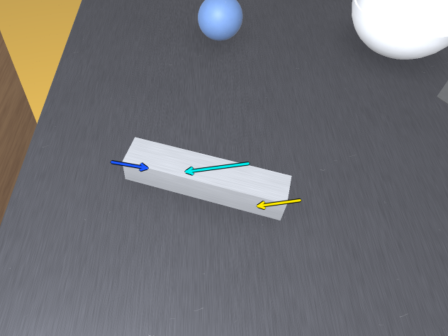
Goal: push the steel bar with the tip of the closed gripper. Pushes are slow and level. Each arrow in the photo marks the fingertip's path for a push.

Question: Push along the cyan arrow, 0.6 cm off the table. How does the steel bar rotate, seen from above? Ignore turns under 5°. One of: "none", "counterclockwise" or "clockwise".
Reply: counterclockwise
